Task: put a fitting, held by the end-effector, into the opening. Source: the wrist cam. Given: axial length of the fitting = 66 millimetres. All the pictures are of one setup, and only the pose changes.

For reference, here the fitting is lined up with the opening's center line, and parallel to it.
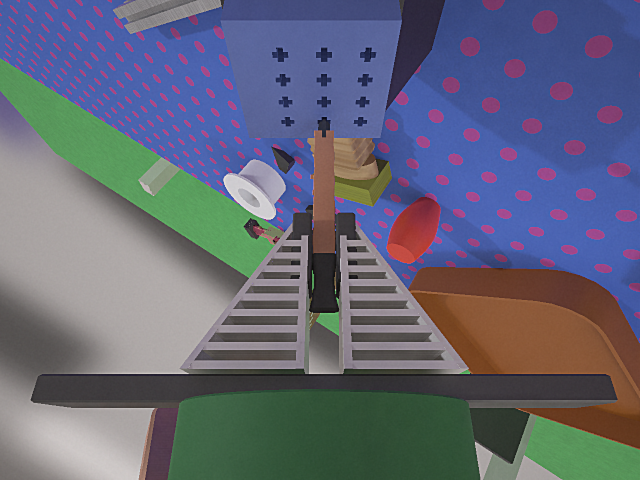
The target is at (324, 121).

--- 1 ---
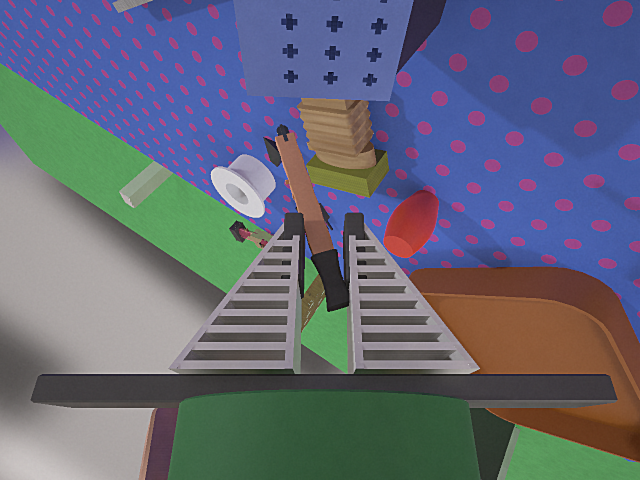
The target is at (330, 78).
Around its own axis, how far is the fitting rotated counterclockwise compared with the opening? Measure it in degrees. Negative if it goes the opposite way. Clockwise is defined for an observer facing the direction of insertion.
+5
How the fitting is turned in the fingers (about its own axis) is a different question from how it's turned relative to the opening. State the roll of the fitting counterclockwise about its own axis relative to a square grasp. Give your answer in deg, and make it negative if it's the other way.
+2
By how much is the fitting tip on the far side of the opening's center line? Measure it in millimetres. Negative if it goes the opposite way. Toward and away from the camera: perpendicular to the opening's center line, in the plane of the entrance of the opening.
+16
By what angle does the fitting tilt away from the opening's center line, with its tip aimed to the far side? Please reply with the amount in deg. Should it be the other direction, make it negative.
-1
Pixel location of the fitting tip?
(281, 126)
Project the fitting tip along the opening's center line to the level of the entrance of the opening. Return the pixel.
(281, 115)

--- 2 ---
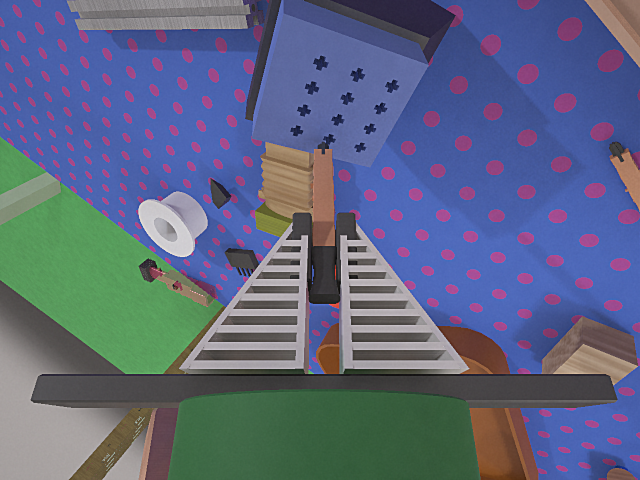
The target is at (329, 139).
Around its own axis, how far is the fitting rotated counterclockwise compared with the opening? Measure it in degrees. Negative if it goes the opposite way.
+20
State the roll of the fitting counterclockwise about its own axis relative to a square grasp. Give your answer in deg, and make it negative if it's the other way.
+1
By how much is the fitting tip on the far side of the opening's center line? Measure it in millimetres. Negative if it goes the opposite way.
0
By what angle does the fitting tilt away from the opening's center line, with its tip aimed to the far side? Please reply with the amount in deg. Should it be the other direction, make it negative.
+3
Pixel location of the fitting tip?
(323, 144)
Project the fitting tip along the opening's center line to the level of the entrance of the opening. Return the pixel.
(322, 141)

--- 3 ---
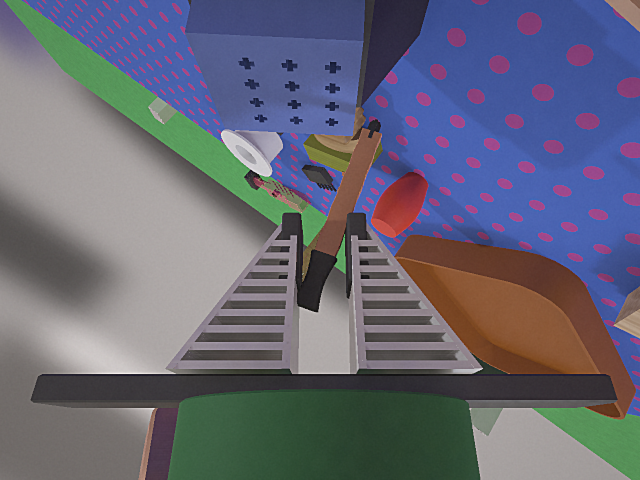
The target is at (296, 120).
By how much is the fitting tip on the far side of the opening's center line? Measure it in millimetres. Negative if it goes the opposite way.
-6
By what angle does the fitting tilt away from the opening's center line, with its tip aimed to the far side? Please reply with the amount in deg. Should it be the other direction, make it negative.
+5
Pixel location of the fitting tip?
(376, 121)
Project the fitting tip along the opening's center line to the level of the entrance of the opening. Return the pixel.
(376, 114)

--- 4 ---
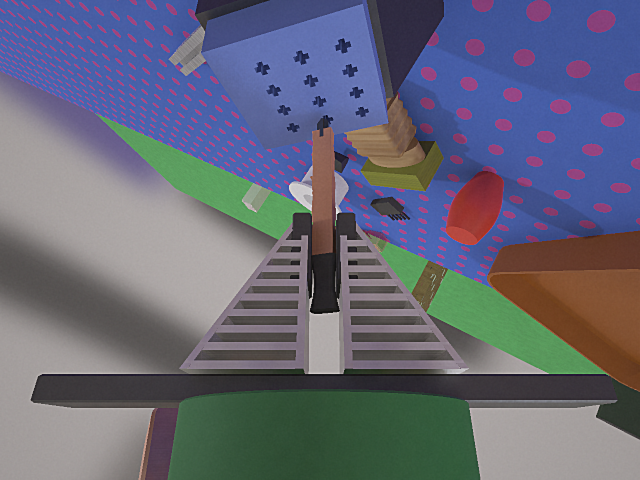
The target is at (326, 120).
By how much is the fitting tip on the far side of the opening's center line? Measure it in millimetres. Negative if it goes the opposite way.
-2
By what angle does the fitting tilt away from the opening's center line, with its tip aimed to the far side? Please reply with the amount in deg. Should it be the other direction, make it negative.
-1
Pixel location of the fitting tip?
(323, 120)
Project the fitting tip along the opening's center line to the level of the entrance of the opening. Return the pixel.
(323, 116)

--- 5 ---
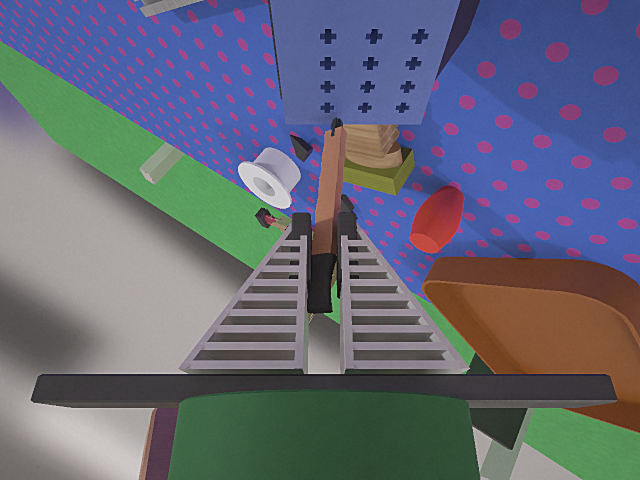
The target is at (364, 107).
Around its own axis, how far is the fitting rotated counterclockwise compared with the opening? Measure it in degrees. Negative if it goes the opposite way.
+29
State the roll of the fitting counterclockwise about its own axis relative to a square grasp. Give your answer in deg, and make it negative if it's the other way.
+29
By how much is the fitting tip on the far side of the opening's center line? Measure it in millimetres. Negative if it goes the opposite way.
+3
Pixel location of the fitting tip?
(337, 119)
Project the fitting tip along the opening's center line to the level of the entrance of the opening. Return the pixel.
(337, 116)

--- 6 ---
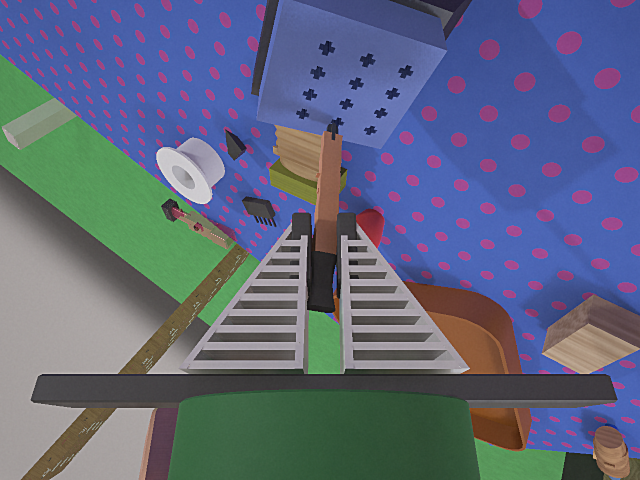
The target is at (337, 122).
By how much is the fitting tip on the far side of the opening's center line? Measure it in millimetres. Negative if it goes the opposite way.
0
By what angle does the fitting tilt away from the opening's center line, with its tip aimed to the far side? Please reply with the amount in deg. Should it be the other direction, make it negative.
+2
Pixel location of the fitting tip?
(332, 125)
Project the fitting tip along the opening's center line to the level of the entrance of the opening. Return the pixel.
(332, 122)

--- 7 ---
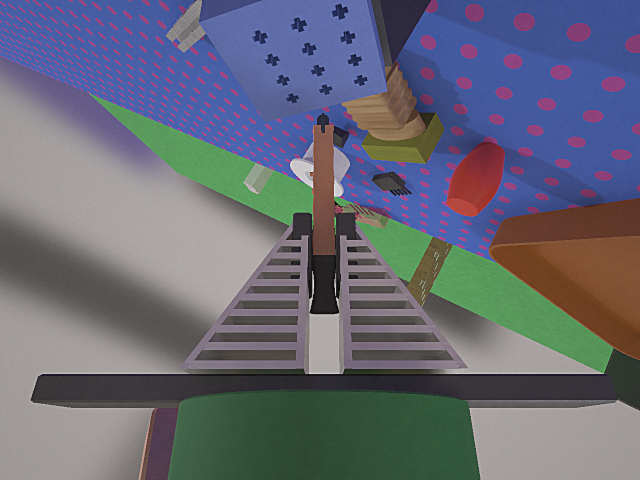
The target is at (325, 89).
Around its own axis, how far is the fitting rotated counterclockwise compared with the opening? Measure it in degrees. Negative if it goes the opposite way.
-18
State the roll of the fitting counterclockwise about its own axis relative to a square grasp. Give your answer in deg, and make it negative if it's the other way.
0
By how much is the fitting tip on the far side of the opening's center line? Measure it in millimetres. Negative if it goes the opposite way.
0
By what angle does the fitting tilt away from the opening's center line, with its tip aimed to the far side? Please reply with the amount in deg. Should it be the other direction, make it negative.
-1
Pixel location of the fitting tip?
(323, 115)
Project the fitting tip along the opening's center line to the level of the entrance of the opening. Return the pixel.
(322, 88)
